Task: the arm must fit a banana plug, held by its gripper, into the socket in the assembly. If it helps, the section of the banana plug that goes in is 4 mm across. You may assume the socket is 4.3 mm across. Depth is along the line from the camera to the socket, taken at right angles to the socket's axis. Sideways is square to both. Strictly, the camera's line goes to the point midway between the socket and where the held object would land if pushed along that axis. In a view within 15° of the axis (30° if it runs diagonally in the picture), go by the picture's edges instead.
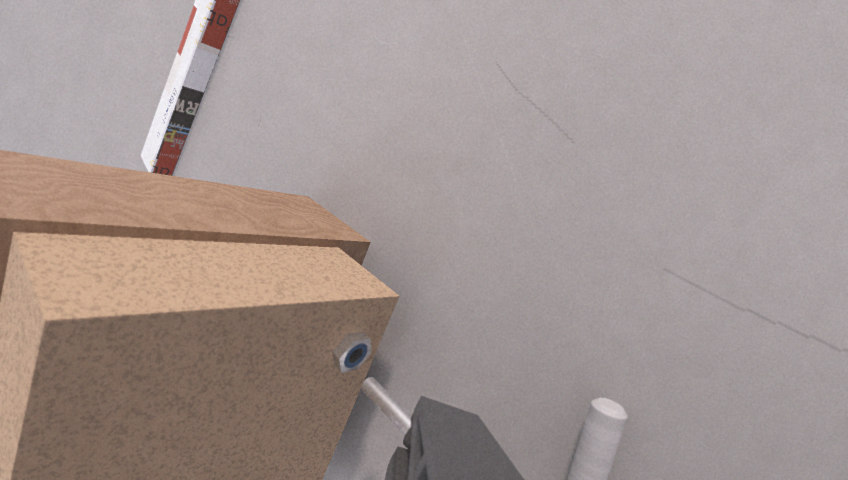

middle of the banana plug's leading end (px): [366, 382]
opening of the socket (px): [356, 355]
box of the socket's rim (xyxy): [348, 348, 363, 363]
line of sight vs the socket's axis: 57°
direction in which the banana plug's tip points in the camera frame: [-0.68, -0.41, 0.61]
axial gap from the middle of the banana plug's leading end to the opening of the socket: 2.8 mm
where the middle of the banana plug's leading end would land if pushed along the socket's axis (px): [359, 375]
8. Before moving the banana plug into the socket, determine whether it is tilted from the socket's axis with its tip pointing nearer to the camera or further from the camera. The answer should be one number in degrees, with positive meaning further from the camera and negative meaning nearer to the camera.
2
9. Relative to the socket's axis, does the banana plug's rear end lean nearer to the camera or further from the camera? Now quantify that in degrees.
nearer, 2°
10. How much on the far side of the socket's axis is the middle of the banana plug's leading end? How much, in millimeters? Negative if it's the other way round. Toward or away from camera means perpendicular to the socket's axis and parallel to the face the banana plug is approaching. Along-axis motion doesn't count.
7.5
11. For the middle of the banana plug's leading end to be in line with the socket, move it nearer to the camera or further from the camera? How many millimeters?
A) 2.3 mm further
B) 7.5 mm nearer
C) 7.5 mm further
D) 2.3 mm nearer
B
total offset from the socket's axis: 8.0 mm
